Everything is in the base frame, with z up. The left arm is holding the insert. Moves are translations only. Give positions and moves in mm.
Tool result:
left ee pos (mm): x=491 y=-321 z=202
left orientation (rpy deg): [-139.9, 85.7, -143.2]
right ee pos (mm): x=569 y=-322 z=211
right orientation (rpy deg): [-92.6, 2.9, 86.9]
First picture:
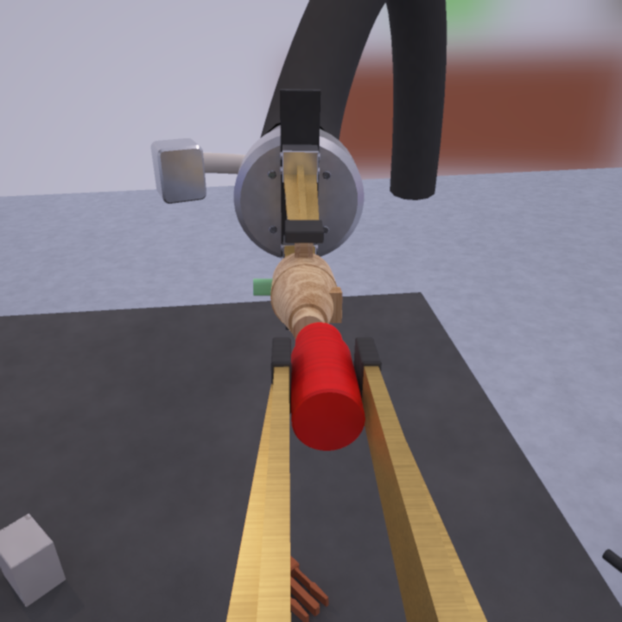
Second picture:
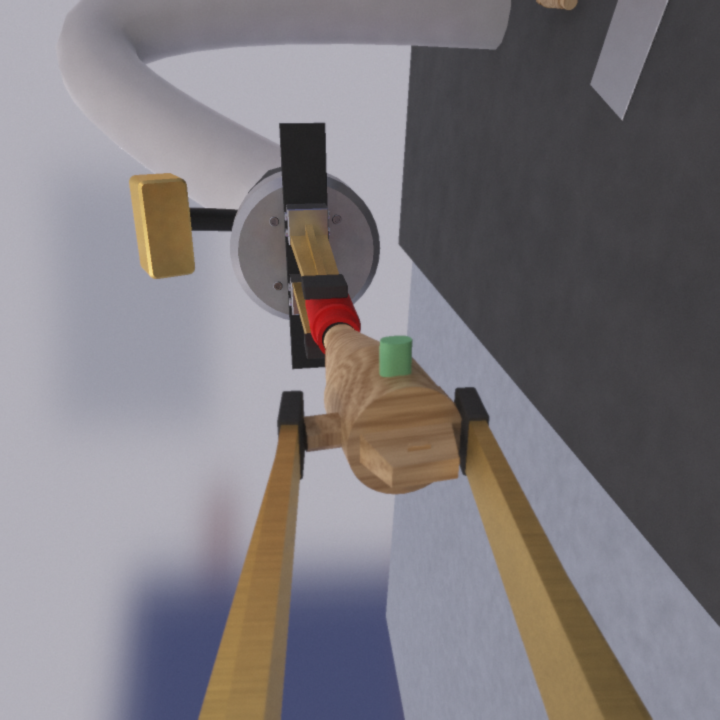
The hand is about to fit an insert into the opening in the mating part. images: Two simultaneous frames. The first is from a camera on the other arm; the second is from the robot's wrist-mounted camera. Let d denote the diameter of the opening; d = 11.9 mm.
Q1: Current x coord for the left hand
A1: 491
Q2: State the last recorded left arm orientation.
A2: [-139.9, 85.7, -143.2]
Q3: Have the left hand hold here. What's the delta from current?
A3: x=0 y=0 z=0
